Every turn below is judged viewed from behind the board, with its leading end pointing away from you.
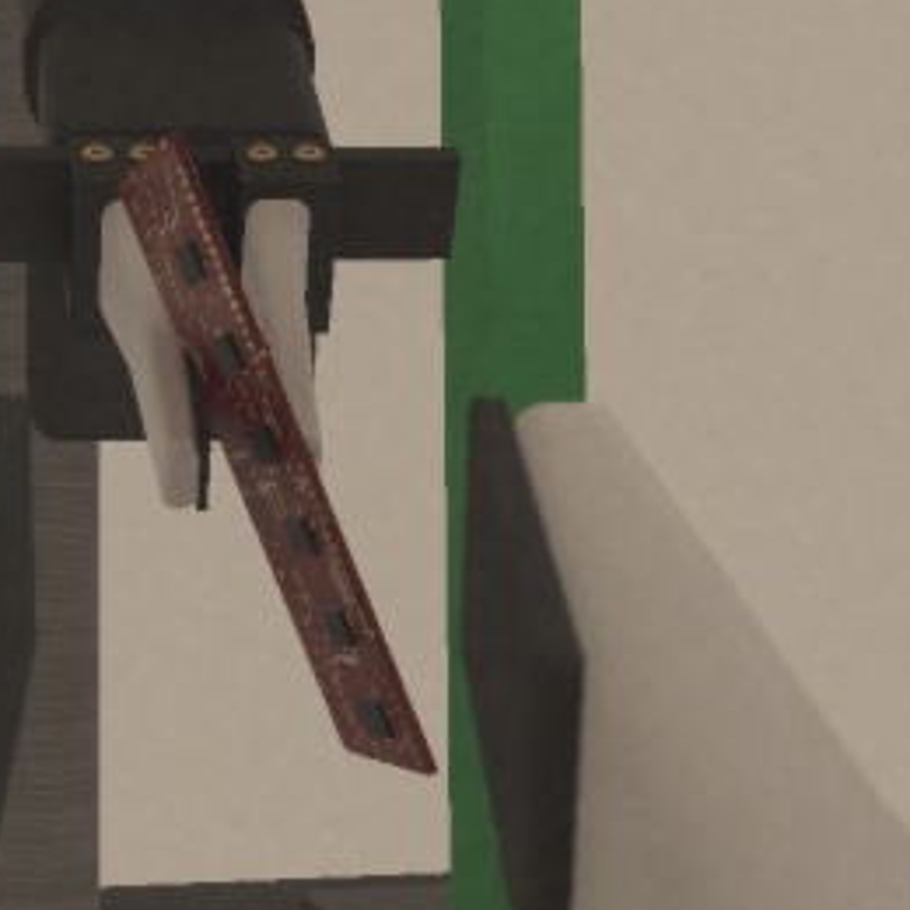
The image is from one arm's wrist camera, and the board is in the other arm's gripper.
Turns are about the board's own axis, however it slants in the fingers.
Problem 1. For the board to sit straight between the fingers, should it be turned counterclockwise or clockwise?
counterclockwise
